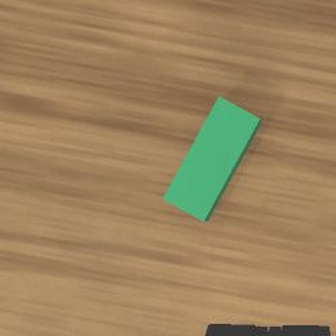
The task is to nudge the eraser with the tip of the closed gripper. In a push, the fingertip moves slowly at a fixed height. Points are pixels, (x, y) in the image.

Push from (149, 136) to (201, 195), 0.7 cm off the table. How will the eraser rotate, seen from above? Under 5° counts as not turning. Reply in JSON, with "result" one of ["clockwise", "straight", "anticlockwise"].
{"result": "anticlockwise"}
